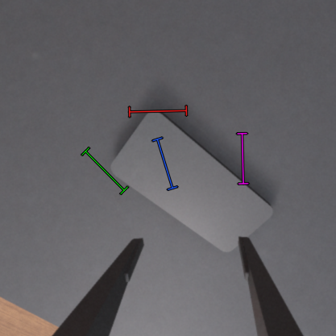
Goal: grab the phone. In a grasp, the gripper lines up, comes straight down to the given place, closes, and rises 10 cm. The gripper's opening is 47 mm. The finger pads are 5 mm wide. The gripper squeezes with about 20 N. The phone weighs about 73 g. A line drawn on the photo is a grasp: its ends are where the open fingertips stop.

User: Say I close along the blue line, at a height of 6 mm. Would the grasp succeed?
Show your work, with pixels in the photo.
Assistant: Open fingertips: (157, 139) and (172, 188)
Way in: a finger hits the phone at (170, 189).
Answer: No.
